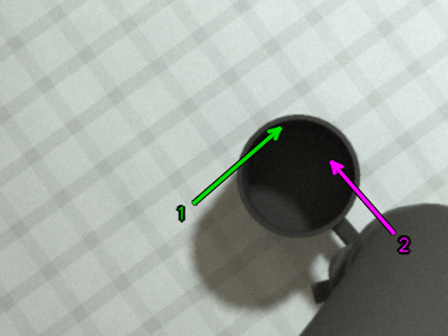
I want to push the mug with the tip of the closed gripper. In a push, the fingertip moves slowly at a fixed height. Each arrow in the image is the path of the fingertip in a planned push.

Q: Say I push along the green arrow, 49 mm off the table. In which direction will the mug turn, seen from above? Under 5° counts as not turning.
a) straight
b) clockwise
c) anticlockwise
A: b
